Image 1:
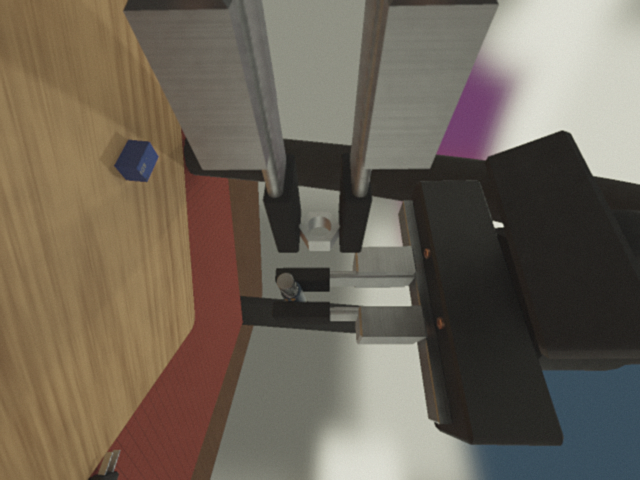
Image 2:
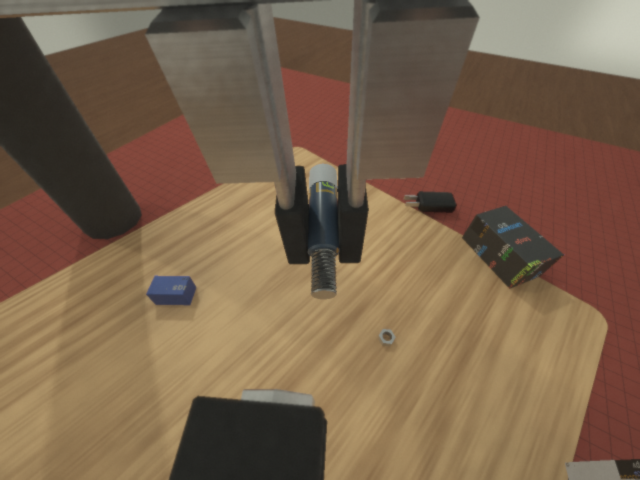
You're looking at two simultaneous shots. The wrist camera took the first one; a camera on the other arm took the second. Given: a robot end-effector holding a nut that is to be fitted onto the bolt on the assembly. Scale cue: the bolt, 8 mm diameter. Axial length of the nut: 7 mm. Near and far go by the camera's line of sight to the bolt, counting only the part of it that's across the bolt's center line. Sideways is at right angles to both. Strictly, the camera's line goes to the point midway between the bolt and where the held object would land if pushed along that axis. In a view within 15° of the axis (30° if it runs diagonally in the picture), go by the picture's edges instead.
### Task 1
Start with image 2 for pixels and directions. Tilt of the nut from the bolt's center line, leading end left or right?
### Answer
Right

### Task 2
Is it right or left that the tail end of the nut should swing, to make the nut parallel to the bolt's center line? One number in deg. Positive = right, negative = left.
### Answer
+5
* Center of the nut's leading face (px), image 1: (319,236)
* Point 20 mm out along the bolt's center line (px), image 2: (324,369)
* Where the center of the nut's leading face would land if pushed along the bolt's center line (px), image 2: (289,269)

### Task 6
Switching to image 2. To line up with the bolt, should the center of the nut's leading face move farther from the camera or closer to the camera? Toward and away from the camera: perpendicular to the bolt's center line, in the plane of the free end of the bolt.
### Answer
Farther

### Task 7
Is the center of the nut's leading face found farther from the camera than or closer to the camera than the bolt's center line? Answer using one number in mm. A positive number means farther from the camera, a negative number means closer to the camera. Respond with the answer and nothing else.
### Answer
-17
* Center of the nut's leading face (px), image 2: (280,394)

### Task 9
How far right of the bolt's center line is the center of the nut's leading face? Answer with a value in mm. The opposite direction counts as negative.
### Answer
-9

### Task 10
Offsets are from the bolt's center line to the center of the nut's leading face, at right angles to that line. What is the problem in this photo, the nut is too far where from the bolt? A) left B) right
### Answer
A
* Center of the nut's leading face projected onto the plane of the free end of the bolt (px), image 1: (324,263)
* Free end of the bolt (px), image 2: (323,295)
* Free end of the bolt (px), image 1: (285,280)
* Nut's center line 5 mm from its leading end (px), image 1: (319,228)

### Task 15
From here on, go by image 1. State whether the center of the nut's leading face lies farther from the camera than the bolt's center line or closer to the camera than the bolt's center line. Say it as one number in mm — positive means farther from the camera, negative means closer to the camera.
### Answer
+1

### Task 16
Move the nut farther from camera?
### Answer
No
